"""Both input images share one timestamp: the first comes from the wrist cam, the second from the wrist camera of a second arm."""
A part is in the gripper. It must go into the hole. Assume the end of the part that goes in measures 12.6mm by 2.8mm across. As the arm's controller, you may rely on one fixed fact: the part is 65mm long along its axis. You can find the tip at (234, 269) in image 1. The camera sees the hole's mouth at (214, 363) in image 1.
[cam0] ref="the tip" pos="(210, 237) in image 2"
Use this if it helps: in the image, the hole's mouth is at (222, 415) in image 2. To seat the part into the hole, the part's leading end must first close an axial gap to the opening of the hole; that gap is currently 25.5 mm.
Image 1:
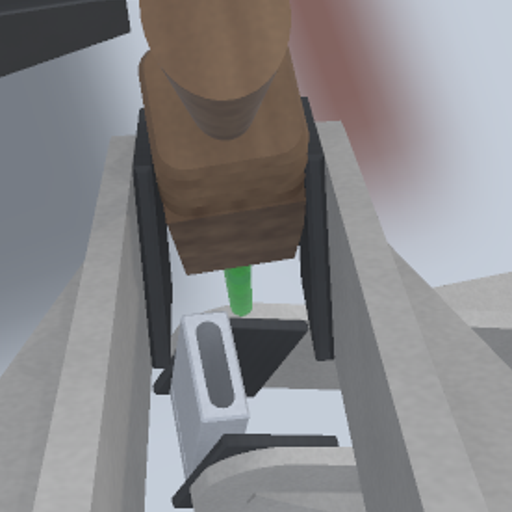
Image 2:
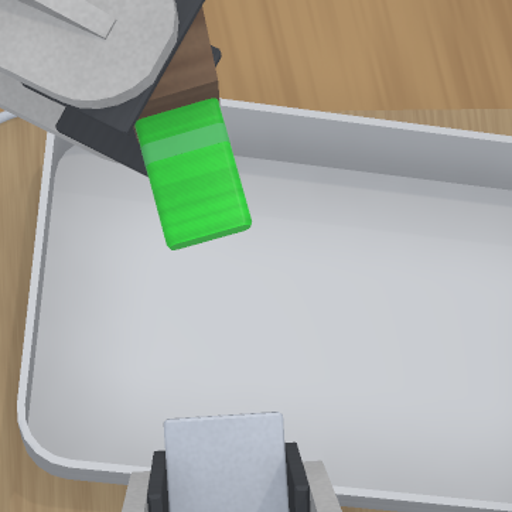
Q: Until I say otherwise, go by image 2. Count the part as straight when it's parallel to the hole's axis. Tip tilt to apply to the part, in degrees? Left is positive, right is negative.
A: +11°
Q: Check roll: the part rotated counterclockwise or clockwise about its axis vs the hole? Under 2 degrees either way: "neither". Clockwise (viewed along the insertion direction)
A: neither
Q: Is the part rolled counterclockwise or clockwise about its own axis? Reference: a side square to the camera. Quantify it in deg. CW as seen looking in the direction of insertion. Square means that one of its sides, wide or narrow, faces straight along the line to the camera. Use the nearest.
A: 2 degrees counterclockwise
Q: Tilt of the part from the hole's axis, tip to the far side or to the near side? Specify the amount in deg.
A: 10 degrees to the near side
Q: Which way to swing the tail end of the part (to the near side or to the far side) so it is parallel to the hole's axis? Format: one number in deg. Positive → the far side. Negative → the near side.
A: -10
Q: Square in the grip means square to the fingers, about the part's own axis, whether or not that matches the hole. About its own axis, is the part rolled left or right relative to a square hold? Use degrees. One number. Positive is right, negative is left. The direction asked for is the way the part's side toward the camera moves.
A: 6
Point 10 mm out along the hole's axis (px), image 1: (221, 329)
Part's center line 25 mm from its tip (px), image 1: (228, 194)
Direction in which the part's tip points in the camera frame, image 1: [0.14, 0.46, 0.88]
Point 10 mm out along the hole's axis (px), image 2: (218, 345)
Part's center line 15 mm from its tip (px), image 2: (184, 141)
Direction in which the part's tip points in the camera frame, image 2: [0.24, 0.96, -0.15]
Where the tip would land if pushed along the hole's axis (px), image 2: (221, 415)
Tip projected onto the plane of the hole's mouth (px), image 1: (215, 364)
